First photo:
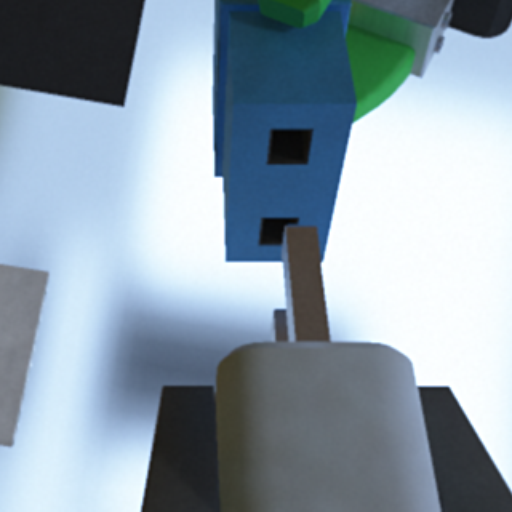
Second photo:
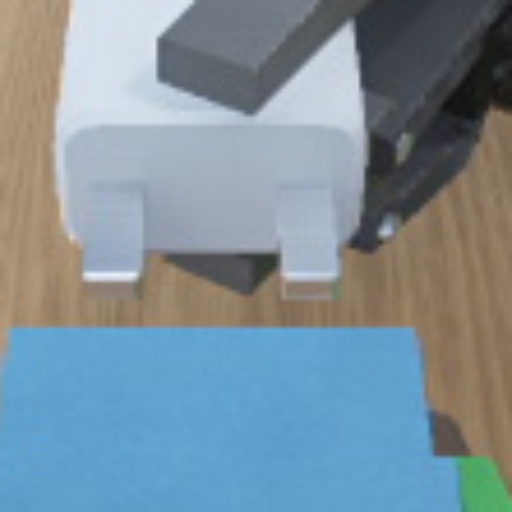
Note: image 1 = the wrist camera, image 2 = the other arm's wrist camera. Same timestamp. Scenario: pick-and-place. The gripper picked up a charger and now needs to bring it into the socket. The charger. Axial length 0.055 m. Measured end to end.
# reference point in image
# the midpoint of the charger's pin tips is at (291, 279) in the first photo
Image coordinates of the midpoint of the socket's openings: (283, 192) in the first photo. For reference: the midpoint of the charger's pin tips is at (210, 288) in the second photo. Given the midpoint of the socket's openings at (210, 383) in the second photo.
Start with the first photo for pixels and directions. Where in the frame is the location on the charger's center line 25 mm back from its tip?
(309, 474)

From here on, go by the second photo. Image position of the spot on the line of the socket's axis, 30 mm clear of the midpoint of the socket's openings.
(210, 198)

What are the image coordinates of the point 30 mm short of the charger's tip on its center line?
(210, 125)

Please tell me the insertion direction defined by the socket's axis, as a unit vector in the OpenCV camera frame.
[0.00, 0.72, -0.70]

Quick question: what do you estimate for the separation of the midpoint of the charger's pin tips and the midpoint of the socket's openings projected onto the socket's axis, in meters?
0.014 m

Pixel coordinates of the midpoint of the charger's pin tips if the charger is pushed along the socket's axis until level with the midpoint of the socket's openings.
(210, 383)

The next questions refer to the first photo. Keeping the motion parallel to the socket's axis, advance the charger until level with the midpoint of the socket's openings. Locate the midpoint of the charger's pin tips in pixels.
(283, 192)

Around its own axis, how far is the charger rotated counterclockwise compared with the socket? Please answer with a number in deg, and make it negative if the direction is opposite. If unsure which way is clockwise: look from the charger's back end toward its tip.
0

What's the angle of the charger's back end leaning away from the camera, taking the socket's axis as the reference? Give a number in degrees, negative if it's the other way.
0

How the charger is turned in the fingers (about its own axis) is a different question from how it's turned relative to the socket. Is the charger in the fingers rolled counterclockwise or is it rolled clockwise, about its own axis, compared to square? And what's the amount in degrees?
0°
